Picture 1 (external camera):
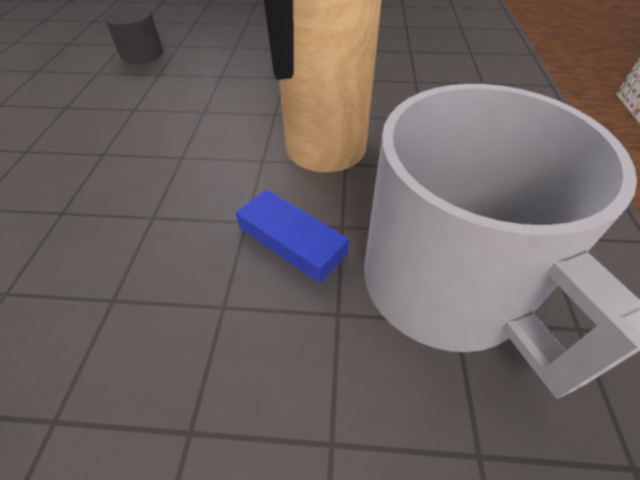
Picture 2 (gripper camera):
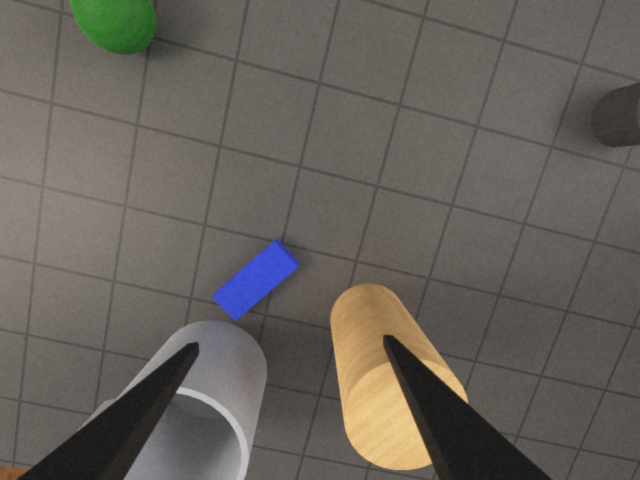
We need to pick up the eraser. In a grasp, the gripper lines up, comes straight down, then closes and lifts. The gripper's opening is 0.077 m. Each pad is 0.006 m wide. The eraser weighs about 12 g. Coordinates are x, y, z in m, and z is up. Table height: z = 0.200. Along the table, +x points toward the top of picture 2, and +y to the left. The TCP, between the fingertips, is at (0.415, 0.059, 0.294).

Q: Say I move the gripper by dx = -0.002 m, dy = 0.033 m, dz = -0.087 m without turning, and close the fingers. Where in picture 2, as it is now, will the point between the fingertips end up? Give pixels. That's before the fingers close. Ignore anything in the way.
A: (249, 285)

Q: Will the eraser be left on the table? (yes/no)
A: no

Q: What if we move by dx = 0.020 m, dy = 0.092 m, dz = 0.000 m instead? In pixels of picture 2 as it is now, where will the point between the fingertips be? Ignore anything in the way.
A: (62, 301)

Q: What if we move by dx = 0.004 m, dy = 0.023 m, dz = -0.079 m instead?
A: (262, 279)

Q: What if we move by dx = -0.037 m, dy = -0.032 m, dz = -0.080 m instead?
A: (346, 337)

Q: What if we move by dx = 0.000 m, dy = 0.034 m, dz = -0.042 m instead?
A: (232, 307)

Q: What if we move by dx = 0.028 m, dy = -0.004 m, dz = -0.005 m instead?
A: (301, 275)

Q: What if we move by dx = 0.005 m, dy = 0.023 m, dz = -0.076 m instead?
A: (261, 278)

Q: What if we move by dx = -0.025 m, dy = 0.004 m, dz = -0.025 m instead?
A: (286, 365)

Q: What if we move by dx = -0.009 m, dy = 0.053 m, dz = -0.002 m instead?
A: (167, 363)
